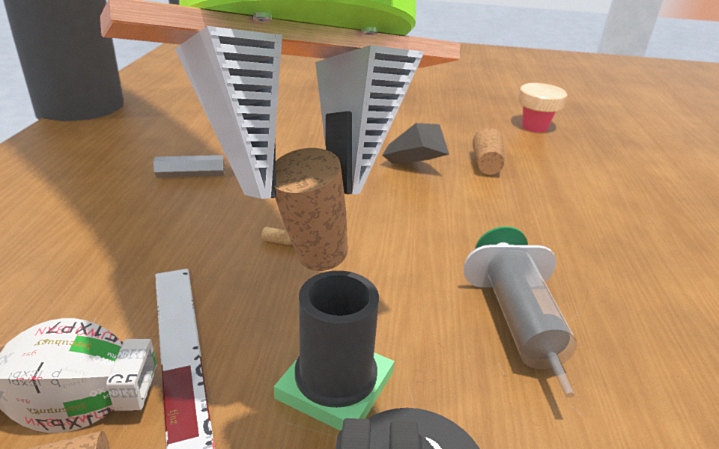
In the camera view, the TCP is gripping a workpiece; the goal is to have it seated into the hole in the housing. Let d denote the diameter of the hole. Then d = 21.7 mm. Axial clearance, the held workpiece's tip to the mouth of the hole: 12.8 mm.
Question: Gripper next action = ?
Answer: Swing the workpiece's back end 10° right and 10° to the far side, pivoting on its tip. Shift the workpiece 6.0 mm right and 7.4 mm to the near side. Then push it straight in.
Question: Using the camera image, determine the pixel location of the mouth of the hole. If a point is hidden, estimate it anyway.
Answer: (339, 294)
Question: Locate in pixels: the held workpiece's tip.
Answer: (323, 252)
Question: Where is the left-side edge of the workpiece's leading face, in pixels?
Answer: (298, 254)
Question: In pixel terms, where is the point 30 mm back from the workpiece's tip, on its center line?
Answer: (308, 186)
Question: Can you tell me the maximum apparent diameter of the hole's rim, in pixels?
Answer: 62 px
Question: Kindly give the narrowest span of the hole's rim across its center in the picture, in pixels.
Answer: 40 px
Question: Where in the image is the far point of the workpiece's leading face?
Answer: (323, 234)
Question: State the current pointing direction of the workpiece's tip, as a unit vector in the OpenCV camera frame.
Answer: [0.11, 0.72, 0.68]
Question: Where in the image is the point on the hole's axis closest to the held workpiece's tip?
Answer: (340, 265)
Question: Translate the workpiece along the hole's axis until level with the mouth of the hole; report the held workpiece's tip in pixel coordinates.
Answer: (322, 280)
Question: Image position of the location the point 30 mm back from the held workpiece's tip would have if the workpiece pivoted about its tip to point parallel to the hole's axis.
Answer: (324, 176)
